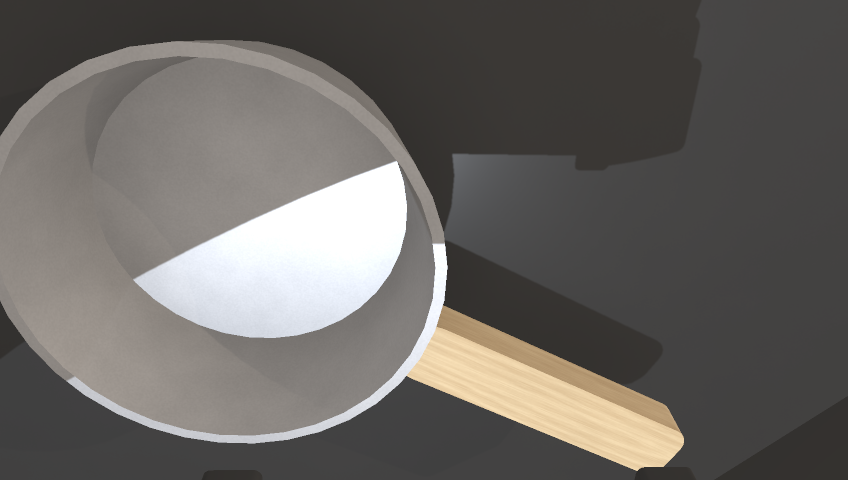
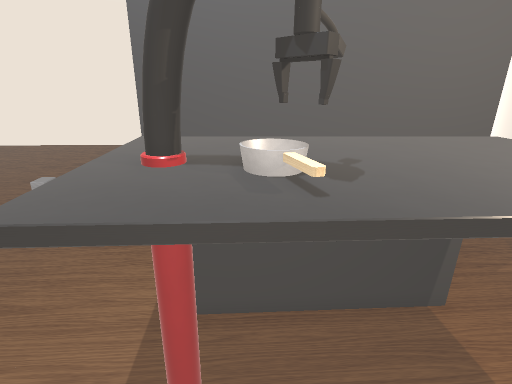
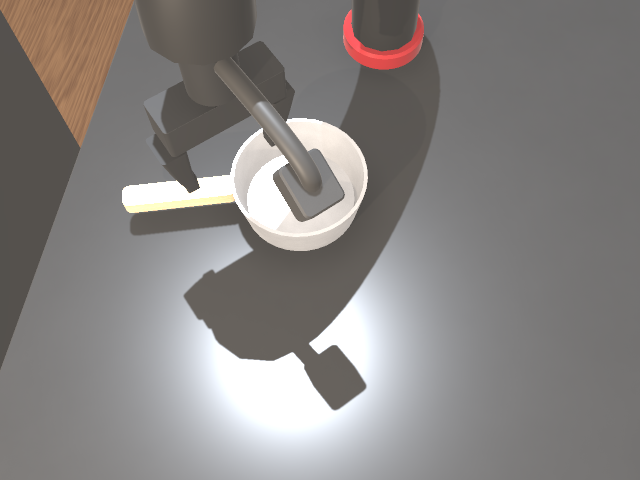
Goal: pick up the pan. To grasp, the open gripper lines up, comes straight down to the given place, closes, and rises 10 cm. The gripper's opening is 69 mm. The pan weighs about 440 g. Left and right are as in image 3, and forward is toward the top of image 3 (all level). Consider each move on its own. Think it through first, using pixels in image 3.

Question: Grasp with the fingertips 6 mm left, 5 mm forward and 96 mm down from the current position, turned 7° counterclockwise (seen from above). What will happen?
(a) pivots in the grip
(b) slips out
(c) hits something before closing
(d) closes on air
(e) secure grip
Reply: Open fingertips: (210, 231) and (266, 189)
Their height above the table: 27 mm
Way in: clear.
The fingers overlap it by 20 mm from their tips.
Width at the pads: 10 mm
Once gripped, the pads press on it about 15° from head-on.
Weight: about 440 g
Center of mass: (292, 191), 55 mm horizontally from the middle of where it's gripped
That's more twist than the pads can resist.
Answer: a

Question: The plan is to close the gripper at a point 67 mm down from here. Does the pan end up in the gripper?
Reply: Open fingertips: (209, 219) and (273, 182)
Their height above the table: 56 mm
Way in: clear.
Between the pads: nothing. They close 8 mm short of it.
Answer: No.
